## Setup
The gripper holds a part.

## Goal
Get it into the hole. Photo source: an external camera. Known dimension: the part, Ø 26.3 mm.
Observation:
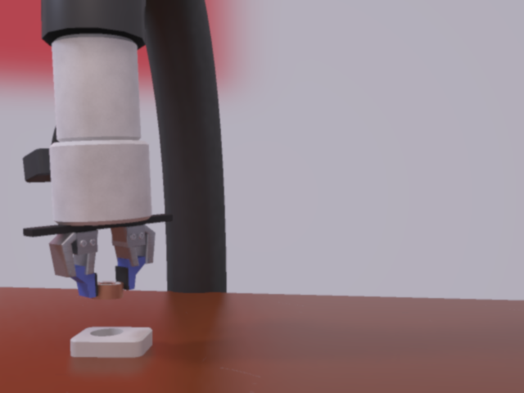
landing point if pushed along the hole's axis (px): (107, 334)
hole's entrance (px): (106, 332)
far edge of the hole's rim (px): (106, 328)
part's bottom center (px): (106, 297)
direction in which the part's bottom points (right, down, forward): [-0.02, 1.00, -0.03]
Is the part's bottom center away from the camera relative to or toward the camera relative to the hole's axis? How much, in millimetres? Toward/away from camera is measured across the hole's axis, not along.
Hard to tell from this view: somewhere between 20 mm toward and 5 mm toward. I'd look again from closer, or from another side.
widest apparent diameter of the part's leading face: 33 px
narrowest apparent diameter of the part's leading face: 5 px
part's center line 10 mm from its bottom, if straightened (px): (106, 284)
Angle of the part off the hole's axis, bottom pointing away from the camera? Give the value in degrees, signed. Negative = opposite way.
-2
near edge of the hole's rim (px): (107, 336)
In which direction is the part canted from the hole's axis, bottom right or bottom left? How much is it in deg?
2° left
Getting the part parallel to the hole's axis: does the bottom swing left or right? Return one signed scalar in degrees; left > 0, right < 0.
-2
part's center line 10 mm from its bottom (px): (106, 284)
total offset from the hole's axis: 7 mm
